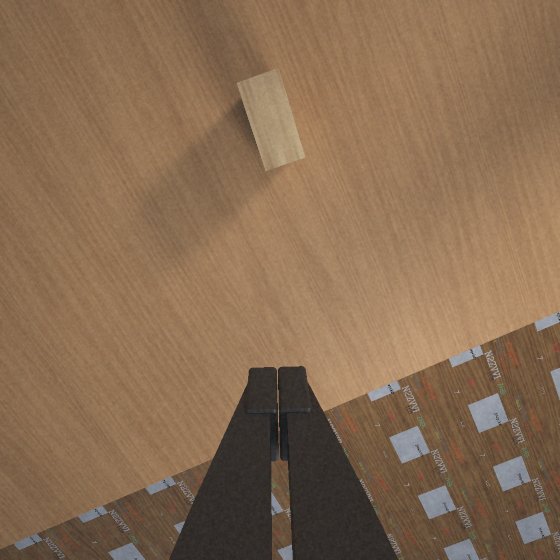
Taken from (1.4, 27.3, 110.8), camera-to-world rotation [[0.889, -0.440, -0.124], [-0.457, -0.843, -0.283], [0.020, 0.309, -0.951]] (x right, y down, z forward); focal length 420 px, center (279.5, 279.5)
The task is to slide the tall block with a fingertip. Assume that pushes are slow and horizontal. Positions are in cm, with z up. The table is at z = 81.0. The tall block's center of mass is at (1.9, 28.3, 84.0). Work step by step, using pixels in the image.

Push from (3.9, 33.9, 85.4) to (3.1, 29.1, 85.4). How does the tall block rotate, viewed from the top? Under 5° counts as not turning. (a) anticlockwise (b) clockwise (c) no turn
Center of mass: (271, 123)
Path: (256, 3) to (284, 98)
Looking along the push, its line passes 1.1 cm left of the center of mass.
Pushing on the left turns it clockwise.
Answer: b
